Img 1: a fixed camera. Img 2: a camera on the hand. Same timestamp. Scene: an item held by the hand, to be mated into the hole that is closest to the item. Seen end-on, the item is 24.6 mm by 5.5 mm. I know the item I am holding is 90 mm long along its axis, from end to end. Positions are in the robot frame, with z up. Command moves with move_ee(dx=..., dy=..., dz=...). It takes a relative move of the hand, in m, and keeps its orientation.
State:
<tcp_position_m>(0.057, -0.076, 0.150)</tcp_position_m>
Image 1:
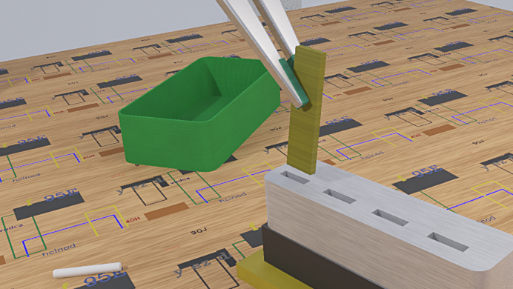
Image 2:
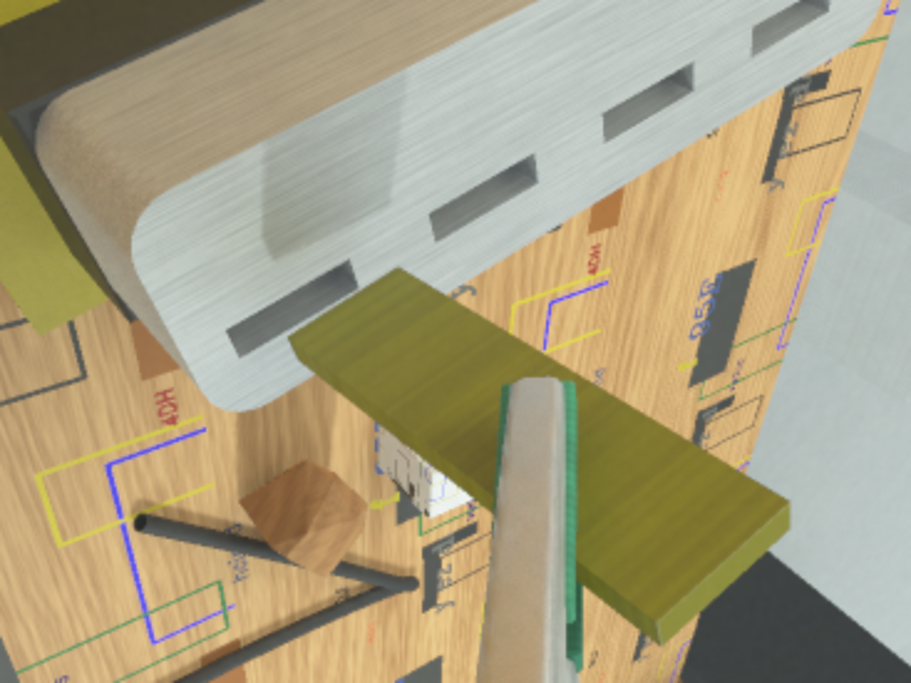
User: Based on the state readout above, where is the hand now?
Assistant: (0.057, -0.076, 0.150)

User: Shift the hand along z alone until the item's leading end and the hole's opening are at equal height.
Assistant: move_ee(dx=0.000, dy=0.000, dz=-0.009)
